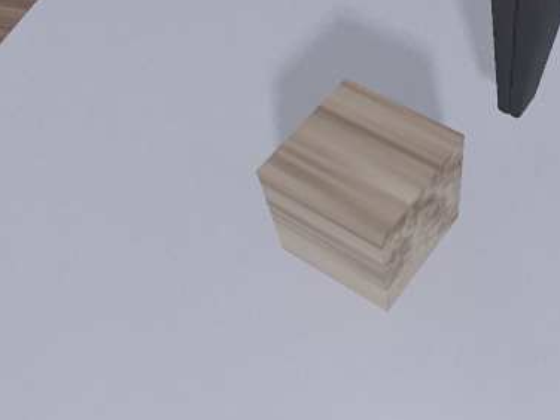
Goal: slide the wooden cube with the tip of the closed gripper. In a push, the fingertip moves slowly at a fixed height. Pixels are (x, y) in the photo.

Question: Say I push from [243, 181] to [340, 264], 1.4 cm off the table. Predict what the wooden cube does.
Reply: It slides, and turns counterclockwise by about 45° (seen from above).
